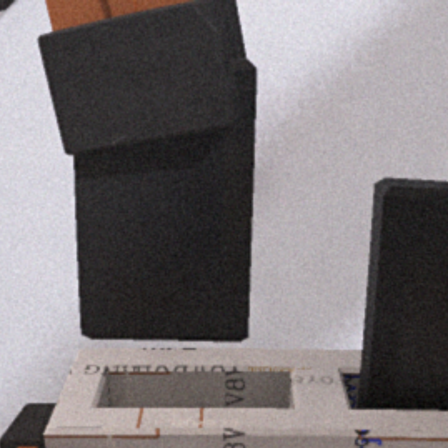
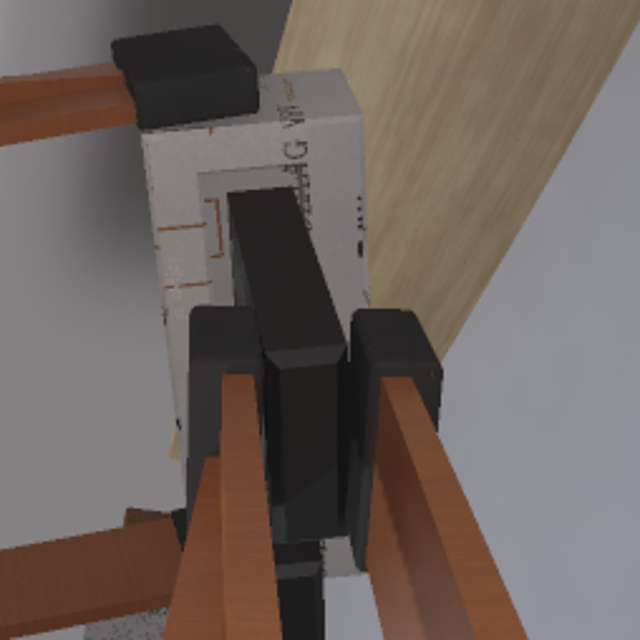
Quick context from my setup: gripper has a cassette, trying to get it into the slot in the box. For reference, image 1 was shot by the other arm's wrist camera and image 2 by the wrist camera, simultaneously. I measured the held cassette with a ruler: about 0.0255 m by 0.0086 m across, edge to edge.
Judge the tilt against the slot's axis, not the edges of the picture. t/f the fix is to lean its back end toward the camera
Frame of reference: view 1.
true
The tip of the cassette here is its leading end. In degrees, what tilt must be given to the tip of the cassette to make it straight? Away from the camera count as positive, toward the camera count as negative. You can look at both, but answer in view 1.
+2°
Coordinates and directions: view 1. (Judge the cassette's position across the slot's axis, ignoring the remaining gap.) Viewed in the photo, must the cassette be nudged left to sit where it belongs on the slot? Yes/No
No
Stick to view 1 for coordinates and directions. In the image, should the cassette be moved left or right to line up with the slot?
Right
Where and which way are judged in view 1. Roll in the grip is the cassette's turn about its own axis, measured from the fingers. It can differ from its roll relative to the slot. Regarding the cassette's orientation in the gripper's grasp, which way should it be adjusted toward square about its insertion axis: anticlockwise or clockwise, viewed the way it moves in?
Clockwise
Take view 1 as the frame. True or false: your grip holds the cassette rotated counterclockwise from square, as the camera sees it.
True
